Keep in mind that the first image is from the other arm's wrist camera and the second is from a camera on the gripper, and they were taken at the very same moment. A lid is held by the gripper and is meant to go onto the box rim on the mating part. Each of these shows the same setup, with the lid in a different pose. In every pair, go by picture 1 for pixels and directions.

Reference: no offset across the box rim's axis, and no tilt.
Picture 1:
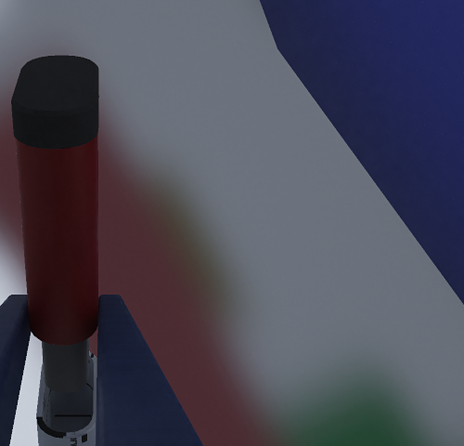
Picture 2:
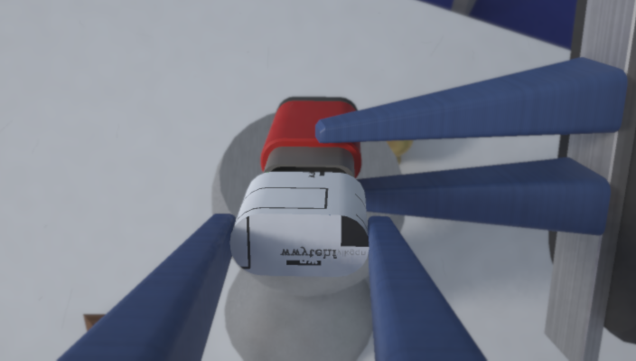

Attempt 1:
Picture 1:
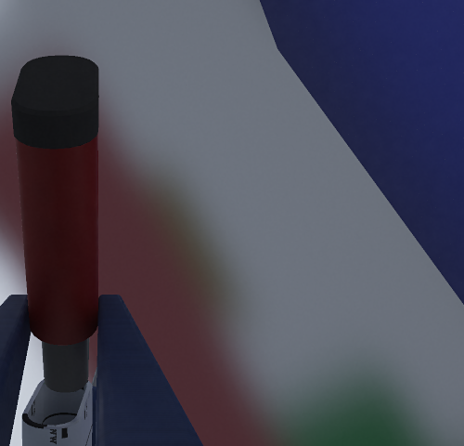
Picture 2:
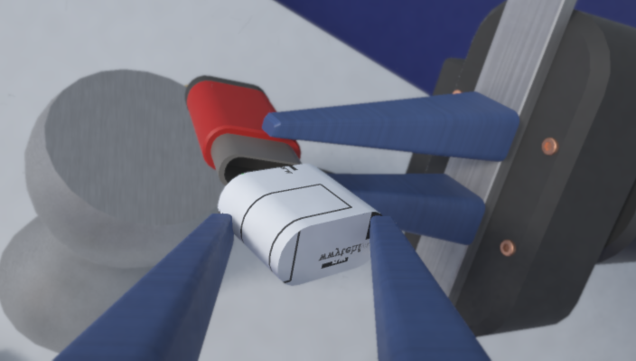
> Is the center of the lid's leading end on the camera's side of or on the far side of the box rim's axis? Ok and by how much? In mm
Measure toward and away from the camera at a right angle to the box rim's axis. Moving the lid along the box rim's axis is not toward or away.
far side, 2.7 mm
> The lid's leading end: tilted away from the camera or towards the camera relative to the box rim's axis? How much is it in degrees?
away, 20.7°
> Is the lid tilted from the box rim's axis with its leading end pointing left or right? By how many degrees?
right, 2.1°

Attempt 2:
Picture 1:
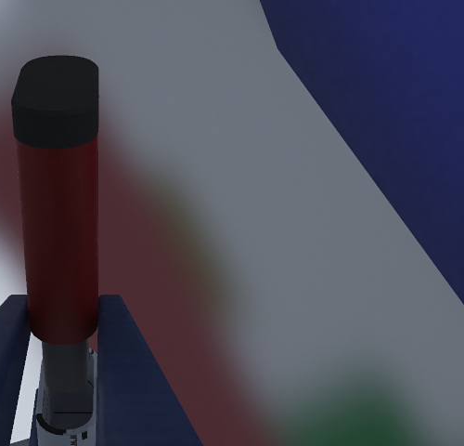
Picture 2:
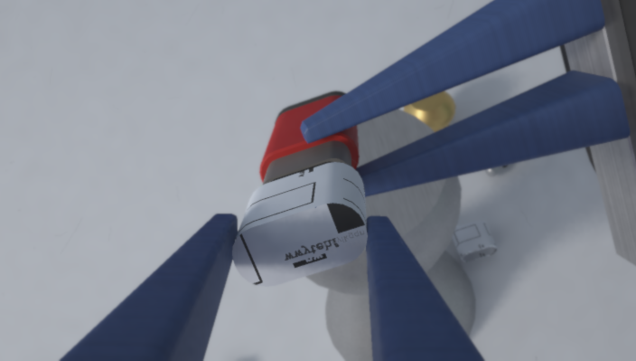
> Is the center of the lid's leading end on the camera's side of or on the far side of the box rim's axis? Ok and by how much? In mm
camera's side, 0.6 mm
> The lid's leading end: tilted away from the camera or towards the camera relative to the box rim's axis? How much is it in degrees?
towards, 0.3°
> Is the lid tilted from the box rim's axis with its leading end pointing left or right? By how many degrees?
0.0°
